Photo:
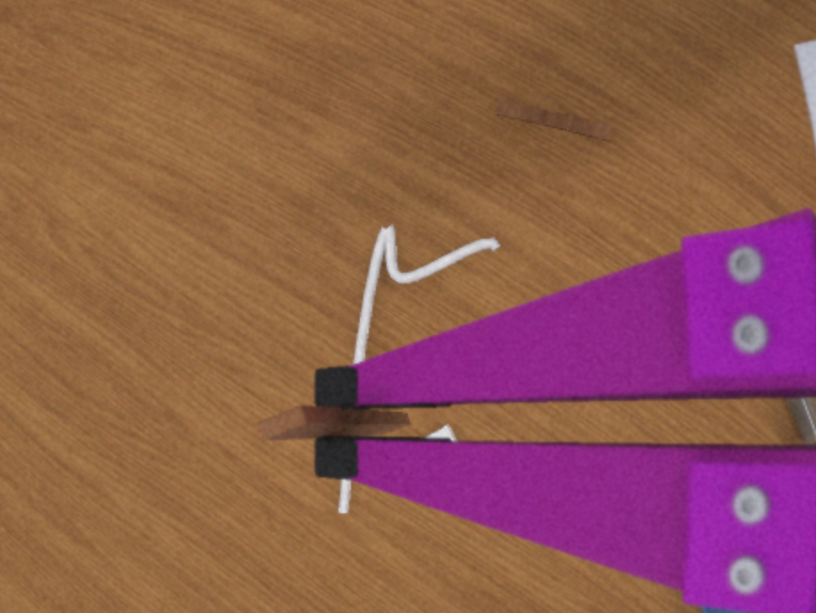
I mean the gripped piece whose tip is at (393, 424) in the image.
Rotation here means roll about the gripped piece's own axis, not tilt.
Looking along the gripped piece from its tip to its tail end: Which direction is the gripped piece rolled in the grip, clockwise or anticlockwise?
Clockwise
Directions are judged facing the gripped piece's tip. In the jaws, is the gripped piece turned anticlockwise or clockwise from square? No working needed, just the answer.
Clockwise
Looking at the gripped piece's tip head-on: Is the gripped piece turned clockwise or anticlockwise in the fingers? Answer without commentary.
Clockwise
